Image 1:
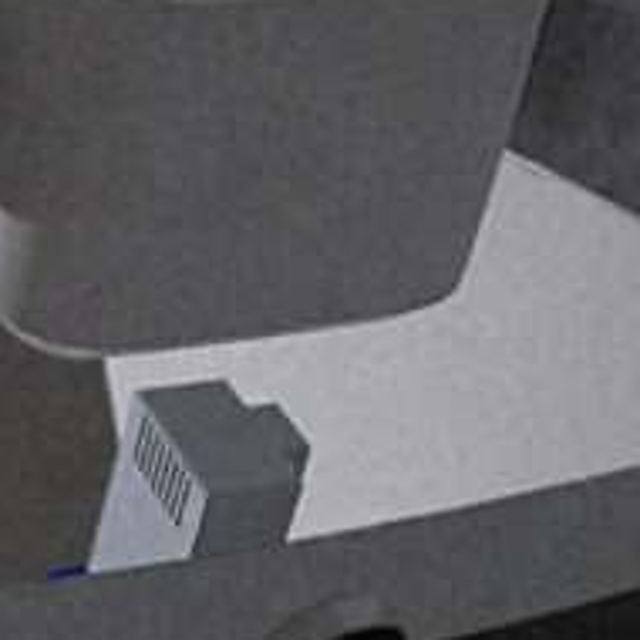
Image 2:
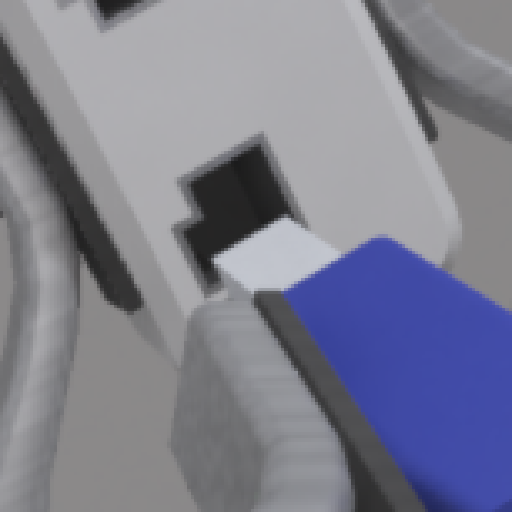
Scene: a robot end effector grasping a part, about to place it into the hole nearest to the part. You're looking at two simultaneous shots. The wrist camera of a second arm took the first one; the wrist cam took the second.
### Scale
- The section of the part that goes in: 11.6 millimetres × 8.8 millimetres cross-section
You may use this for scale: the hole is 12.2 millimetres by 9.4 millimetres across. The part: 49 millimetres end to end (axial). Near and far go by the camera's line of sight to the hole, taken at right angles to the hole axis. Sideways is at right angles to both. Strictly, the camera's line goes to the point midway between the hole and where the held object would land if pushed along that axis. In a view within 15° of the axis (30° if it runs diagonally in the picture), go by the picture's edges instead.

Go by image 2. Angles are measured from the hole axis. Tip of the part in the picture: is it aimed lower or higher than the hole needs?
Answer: higher

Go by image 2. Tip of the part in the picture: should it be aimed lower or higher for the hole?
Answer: lower

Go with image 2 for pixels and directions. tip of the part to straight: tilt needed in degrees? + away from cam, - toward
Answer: +4°

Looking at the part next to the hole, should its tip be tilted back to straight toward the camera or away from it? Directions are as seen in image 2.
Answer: Its tip should be tilted back away from the camera.

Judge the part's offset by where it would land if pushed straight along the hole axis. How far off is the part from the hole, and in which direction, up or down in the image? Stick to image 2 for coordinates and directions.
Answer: 4.2 mm down

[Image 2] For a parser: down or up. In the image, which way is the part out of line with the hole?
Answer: down

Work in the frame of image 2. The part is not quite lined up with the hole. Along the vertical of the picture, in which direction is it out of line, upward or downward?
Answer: Downward
